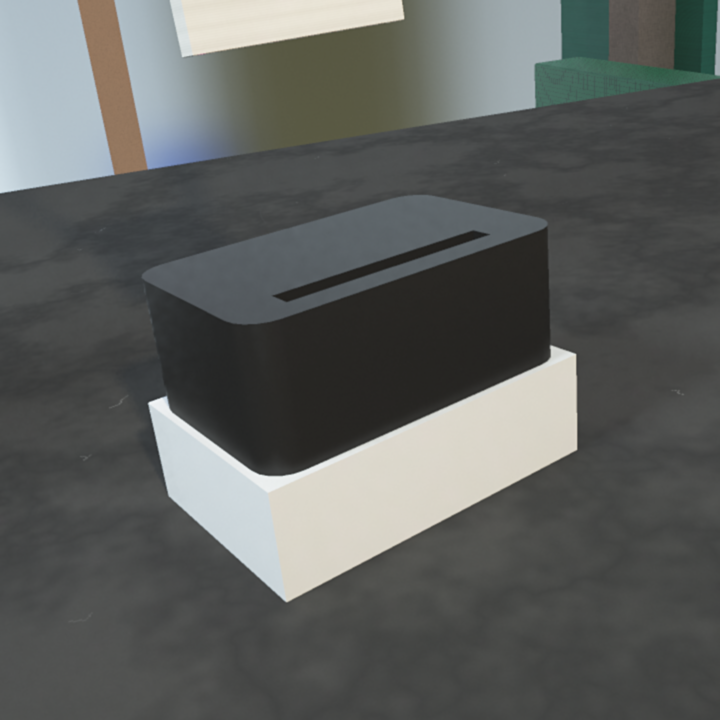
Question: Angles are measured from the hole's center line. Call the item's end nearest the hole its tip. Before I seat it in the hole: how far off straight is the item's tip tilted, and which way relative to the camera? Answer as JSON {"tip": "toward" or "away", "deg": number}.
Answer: {"tip": "toward", "deg": 4}
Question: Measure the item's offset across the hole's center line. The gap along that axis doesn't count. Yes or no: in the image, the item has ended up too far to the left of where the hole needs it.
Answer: Yes
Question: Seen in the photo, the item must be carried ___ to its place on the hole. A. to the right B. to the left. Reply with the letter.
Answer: A
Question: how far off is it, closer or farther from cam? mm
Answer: farther, 25 mm
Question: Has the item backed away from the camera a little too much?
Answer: Yes
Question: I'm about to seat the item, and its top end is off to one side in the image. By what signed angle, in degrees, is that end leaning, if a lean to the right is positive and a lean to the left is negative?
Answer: -3°
